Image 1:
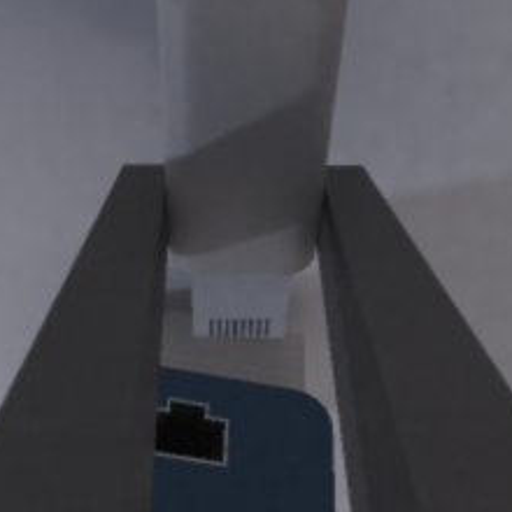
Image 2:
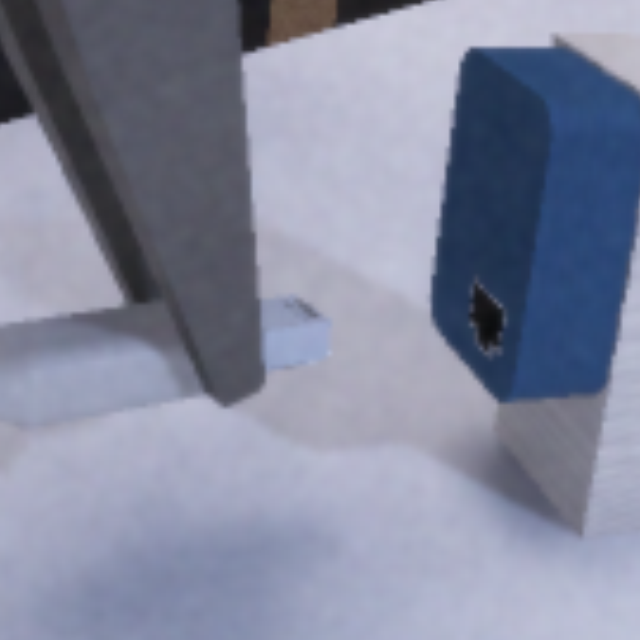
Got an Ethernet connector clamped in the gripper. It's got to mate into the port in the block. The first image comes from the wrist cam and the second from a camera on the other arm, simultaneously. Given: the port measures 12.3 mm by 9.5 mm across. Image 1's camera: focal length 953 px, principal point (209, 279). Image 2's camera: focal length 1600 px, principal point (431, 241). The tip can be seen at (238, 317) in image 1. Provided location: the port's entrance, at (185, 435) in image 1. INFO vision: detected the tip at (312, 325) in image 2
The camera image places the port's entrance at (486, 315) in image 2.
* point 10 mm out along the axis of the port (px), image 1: (199, 401)
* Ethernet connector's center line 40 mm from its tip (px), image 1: (248, 67)
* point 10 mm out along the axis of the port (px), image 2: (432, 319)
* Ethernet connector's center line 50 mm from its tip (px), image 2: (15, 376)
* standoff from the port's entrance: 31 mm
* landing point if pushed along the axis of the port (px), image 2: (484, 314)
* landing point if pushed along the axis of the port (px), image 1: (190, 435)
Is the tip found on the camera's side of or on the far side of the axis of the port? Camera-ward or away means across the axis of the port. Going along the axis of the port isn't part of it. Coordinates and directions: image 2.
far side
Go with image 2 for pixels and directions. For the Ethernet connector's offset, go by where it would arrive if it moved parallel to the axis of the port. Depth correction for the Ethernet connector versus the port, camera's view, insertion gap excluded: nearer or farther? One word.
nearer
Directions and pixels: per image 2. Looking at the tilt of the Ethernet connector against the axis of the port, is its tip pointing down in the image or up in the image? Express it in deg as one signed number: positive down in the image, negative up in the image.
-5.3
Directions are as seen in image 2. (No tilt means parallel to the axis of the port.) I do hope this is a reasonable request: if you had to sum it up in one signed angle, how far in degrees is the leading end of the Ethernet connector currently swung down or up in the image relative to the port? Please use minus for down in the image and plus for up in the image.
+5.3°
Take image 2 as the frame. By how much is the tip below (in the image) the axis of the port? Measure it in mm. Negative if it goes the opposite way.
0
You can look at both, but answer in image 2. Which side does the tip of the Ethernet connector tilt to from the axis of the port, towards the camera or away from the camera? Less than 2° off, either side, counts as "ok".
away
